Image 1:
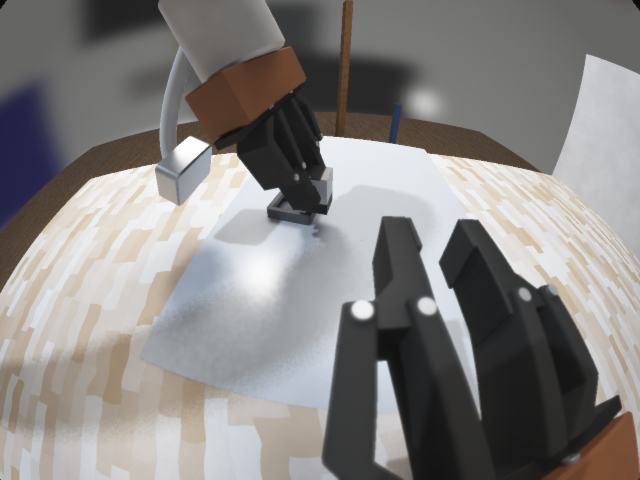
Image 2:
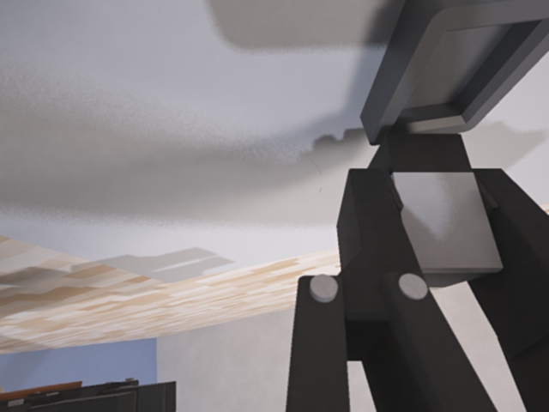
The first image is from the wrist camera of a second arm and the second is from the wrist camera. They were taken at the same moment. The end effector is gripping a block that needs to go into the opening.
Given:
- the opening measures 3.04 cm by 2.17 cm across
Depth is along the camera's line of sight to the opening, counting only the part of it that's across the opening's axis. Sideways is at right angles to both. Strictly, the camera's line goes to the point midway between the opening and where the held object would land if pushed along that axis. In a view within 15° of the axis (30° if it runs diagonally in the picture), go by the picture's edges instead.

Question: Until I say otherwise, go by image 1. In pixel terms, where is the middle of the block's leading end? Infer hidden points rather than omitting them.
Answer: (314, 205)
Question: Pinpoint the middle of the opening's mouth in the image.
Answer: (294, 202)
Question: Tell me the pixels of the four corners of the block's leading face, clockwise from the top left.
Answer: (302, 196), (331, 201), (326, 215), (296, 209)
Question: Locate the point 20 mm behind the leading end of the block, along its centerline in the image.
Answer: (313, 188)
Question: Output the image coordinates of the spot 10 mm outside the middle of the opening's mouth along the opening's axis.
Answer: (293, 193)
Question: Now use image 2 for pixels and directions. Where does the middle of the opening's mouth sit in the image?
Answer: (458, 87)
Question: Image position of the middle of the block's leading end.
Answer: (401, 160)
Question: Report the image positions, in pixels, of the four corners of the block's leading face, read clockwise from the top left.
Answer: (387, 133), (456, 133), (413, 181), (360, 181)
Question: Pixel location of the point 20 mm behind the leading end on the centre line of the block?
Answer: (414, 220)
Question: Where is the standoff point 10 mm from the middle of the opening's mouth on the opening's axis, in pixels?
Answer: (475, 118)
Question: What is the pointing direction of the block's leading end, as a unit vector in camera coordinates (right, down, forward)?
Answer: [0.00, -0.91, 0.41]
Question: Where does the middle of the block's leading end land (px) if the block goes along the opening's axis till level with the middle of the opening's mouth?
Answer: (394, 143)
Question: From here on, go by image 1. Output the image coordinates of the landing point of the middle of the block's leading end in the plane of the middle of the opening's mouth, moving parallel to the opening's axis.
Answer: (313, 211)
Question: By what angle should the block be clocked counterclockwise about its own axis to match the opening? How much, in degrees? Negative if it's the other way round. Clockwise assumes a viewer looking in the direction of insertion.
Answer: 0
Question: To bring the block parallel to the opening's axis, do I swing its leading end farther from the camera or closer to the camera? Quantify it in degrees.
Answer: 9° closer
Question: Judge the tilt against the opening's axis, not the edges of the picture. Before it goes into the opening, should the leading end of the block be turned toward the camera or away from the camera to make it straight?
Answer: toward
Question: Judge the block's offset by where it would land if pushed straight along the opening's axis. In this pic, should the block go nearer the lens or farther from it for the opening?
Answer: Farther
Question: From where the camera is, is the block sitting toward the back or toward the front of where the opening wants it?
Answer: front
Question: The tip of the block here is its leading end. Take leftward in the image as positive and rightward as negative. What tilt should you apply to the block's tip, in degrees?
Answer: 4°
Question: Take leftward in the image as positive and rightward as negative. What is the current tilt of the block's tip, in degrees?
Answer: -4°
